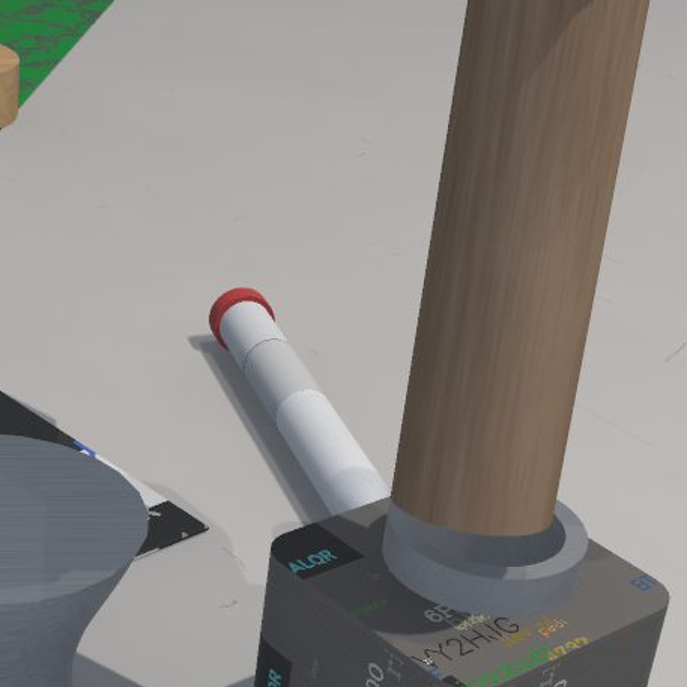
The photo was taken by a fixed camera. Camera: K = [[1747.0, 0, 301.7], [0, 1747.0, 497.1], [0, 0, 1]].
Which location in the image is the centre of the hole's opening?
(488, 524)

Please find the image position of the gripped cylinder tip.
(471, 506)

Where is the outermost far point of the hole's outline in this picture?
(494, 486)

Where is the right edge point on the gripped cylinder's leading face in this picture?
(552, 520)

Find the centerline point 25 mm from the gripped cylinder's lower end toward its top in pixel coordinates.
(499, 341)

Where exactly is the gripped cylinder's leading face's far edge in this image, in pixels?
(476, 483)

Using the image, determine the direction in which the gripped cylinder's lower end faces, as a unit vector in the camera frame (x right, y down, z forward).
[-0.13, 0.94, 0.32]

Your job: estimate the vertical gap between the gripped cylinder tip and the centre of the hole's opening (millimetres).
10.0

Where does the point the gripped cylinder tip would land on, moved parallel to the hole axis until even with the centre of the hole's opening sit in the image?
(460, 564)

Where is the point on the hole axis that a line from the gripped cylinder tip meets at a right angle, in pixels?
(499, 468)

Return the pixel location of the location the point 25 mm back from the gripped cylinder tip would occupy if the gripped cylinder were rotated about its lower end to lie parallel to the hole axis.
(500, 352)

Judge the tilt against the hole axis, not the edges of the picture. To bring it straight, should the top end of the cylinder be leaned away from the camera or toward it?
Lean it 12 degrees toward the camera.

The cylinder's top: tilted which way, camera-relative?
Away from the camera.

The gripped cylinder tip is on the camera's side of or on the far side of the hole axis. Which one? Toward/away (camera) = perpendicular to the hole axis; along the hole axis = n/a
camera's side
